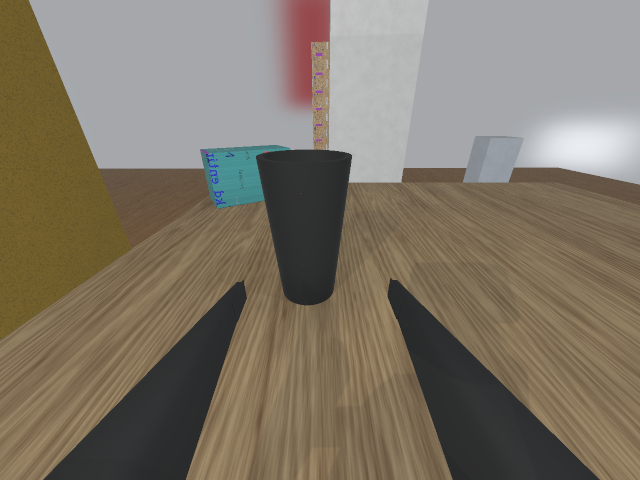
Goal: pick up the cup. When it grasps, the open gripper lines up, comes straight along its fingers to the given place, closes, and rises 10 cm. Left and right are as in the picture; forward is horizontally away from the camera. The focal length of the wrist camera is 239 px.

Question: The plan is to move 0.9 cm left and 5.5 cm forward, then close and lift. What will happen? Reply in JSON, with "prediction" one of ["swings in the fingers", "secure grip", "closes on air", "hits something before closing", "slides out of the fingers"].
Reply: {"prediction": "slides out of the fingers"}
